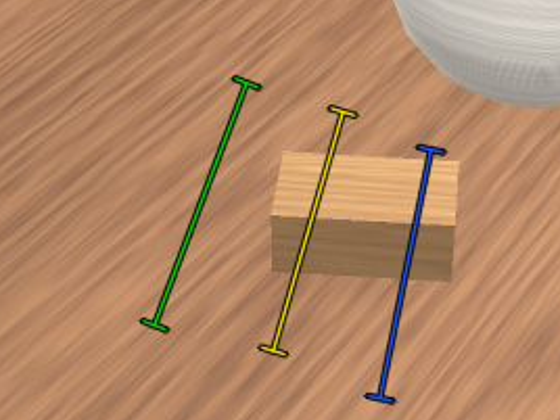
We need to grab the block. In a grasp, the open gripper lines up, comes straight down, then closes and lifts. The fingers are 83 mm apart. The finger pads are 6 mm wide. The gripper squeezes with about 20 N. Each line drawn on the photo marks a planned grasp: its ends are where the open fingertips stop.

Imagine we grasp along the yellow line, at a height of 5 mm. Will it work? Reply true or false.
true
